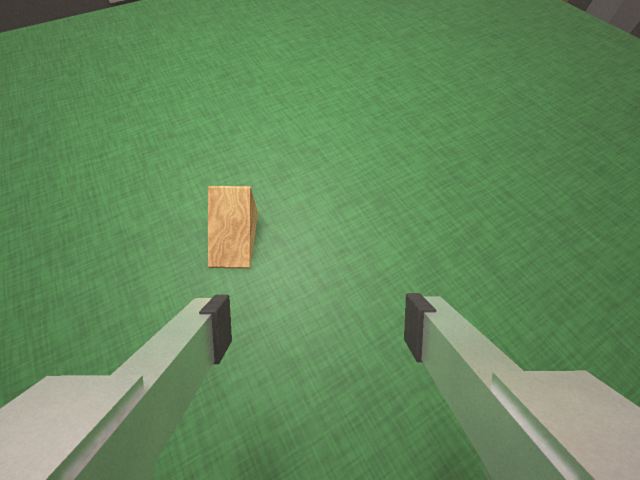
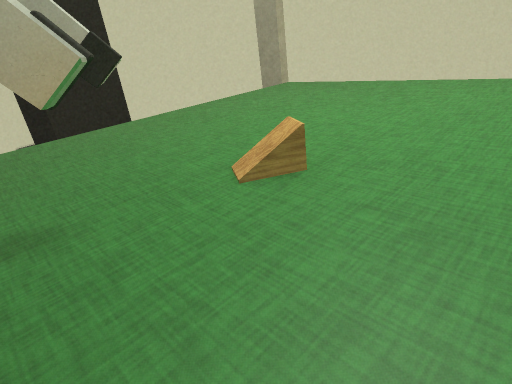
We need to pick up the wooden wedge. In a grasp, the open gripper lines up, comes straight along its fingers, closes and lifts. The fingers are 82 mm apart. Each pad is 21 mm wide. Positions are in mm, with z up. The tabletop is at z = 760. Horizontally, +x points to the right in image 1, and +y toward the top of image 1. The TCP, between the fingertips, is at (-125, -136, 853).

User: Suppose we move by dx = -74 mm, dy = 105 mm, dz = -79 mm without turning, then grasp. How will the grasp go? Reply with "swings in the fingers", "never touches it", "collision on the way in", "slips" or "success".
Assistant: success

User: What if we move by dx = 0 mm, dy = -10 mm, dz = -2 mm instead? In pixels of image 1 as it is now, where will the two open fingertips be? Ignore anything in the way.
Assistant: (229, 341) and (406, 340)

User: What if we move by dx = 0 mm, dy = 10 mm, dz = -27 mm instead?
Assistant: (245, 313) and (390, 312)

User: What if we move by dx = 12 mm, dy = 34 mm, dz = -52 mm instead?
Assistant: (274, 290) and (396, 289)

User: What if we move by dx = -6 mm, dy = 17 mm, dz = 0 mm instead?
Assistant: (224, 284) and (388, 283)

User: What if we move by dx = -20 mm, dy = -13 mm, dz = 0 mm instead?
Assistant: (182, 347) and (364, 345)

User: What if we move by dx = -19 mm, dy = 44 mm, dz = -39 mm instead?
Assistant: (225, 267) and (351, 267)

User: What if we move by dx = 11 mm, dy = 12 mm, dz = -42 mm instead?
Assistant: (269, 319) and (404, 318)

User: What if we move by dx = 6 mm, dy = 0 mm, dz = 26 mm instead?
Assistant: (230, 300) and (434, 298)
